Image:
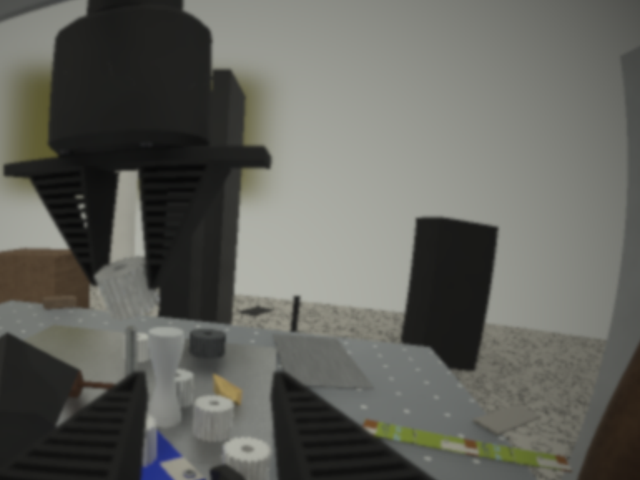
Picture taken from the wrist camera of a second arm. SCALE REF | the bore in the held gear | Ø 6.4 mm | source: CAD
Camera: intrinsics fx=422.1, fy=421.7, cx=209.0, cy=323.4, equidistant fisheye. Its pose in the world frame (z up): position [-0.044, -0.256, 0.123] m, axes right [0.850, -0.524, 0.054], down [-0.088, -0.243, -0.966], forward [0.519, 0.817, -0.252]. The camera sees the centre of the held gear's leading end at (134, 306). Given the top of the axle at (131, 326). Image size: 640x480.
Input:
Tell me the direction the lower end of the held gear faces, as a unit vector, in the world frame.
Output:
[0.36, 0.06, -0.93]
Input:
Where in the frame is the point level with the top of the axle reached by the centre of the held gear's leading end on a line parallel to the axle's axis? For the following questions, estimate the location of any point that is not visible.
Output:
(134, 325)
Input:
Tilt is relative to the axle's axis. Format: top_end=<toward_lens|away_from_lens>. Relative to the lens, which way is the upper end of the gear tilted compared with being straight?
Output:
top_end=toward_lens
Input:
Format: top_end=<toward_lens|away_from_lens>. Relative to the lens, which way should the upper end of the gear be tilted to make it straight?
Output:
top_end=away_from_lens
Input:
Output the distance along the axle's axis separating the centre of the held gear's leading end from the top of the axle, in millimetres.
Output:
8.1 mm
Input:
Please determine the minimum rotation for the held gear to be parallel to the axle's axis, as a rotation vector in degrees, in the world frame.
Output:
[-3, 21, 0]
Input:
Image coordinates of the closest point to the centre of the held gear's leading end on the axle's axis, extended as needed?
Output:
(131, 308)
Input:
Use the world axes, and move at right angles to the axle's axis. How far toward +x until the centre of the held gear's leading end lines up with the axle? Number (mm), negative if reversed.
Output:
-2.2
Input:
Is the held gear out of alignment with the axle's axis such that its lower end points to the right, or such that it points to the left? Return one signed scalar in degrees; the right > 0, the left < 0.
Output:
18
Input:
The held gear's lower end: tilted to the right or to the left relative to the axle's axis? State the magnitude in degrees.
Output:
right, 18 degrees
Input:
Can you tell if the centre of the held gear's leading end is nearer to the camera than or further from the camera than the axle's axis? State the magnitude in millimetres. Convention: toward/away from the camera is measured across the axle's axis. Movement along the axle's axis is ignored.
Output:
Unclear from this view: probably between 7.0 mm nearer and 5.0 mm further. I'd look again from closer, or from another side.
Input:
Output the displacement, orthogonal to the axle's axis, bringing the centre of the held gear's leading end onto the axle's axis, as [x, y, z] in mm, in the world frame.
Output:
[-2.2, -2.3, 0.0]
